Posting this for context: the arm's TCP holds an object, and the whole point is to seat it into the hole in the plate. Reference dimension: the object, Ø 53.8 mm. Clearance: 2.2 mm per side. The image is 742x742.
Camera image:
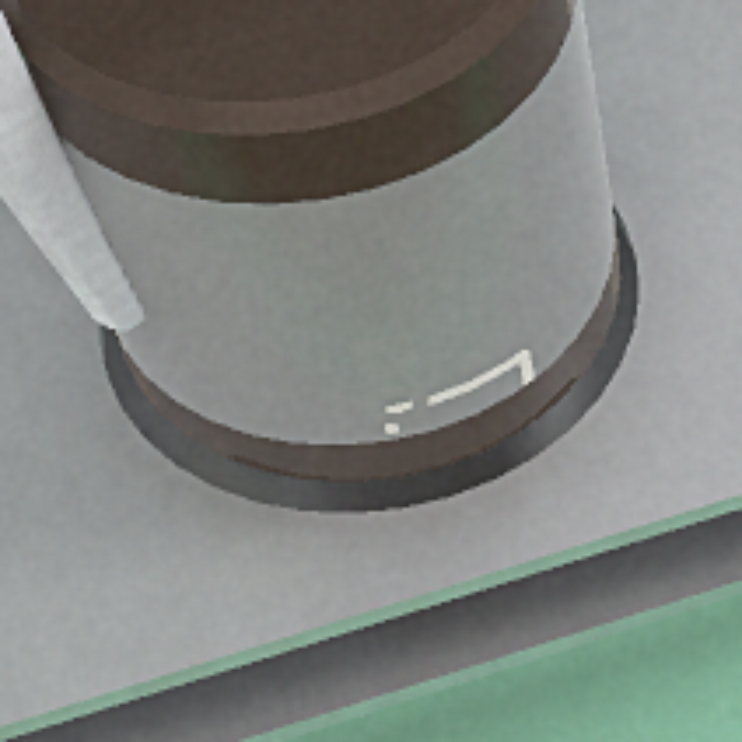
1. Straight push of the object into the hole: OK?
Yes. It's lined up and straight, so guide it straight in.
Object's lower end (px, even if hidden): (373, 295)
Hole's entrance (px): (371, 299)
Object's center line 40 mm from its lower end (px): (301, 18)
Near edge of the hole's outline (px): (424, 503)
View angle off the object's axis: 42 deg
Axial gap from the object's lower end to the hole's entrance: 0.0011 m
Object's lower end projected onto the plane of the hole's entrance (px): (375, 302)
